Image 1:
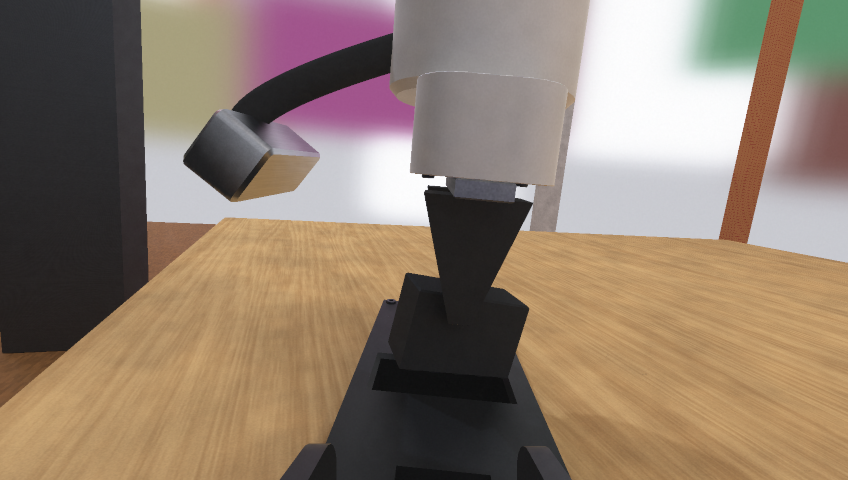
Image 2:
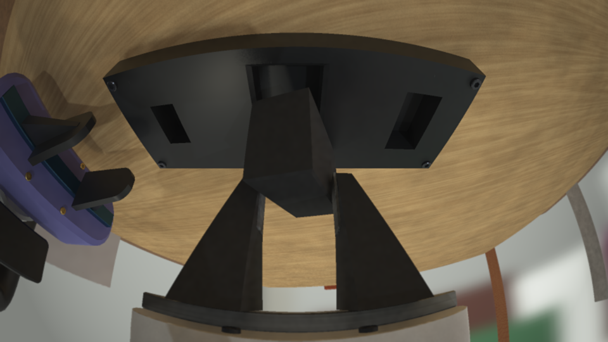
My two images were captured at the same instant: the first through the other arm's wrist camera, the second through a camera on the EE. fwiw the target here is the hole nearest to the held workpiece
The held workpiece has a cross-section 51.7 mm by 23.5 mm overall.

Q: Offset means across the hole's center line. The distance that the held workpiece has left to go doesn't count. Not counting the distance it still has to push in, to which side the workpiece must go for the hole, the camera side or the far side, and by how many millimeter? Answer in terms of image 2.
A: To the camera side, 2.1 mm.
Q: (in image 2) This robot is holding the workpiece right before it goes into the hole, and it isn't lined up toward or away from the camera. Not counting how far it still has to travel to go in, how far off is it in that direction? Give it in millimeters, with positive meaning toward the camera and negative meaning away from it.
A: -2.1 mm
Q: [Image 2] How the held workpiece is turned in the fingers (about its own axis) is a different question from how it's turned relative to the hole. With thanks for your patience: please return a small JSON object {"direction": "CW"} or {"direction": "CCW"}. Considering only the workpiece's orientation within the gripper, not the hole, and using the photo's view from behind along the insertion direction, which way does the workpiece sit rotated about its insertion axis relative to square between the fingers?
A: {"direction": "CCW"}
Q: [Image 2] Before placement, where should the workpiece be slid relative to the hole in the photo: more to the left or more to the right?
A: It should be slid more to the left.
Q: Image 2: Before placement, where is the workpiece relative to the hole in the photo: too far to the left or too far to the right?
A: It's too far to the right.
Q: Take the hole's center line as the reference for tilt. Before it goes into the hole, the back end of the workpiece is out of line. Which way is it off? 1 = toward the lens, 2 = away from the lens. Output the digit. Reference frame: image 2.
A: 2
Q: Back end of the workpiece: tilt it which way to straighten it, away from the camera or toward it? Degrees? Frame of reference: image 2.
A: Toward the camera, 9°
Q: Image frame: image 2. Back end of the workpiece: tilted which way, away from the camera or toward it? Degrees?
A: Away from the camera, 9°
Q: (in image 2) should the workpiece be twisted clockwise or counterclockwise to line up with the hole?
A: clockwise
